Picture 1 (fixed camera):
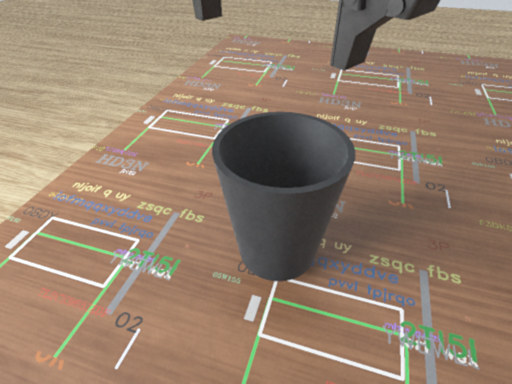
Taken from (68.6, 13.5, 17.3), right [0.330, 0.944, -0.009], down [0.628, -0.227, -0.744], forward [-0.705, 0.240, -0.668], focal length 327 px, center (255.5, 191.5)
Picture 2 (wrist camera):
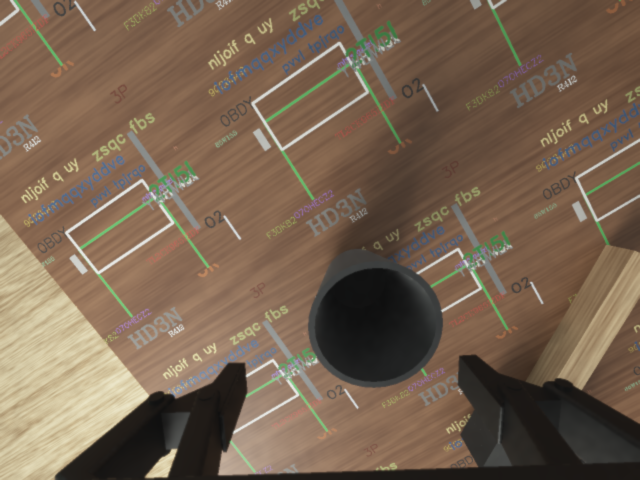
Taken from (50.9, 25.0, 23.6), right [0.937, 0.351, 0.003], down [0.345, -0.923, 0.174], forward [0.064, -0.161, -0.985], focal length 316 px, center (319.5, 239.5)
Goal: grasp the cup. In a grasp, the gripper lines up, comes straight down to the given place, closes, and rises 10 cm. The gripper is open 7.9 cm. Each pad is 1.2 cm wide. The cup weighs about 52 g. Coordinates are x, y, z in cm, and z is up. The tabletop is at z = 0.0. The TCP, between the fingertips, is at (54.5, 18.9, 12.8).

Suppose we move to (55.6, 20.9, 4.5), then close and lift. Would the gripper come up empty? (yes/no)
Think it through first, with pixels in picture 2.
Open fingertips: (303, 275) and (430, 270)
Their height above the table: 4.5 cm
Way in: clear.
The fingers overlap it by 3.7 cm from their tips.
Width at the pads: 6.5 cm
Once gripped, the pads press on it about 10° from head-on.
Weight: about 52 g
Center of mass: (363, 297), 1.9 cm horizontally from the middle of where it's gripped
The pads can hold that.
Answer: no

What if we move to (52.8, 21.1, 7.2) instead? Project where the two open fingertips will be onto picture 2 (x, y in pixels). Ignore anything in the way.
(252, 268) and (400, 263)

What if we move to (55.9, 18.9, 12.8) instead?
(281, 388) and (491, 381)
